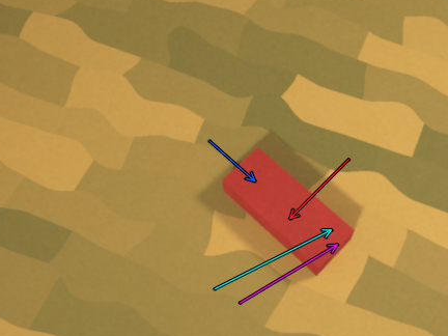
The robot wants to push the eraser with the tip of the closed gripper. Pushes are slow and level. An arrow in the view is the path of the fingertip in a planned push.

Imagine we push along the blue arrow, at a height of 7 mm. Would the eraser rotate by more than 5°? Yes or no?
No
